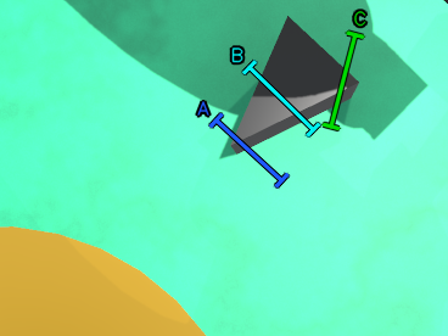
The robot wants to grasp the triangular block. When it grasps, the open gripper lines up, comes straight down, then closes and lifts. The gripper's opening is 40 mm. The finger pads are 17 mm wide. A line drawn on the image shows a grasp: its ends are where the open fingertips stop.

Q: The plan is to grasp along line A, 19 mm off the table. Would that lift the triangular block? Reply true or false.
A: true
